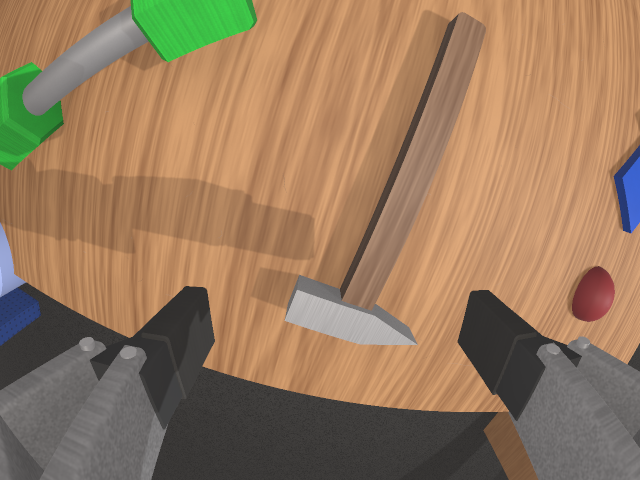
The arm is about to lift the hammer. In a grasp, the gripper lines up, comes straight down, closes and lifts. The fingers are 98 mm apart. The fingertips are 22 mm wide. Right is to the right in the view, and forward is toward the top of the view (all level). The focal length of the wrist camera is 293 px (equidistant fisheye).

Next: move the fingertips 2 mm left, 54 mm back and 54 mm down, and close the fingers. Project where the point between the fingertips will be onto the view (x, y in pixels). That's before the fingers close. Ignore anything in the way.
(329, 350)

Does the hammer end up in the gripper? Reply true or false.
false

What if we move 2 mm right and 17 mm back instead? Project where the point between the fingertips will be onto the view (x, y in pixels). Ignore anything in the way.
(345, 357)

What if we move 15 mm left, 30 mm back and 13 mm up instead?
(302, 405)

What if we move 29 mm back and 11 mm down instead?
(337, 364)

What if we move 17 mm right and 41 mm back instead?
(376, 396)
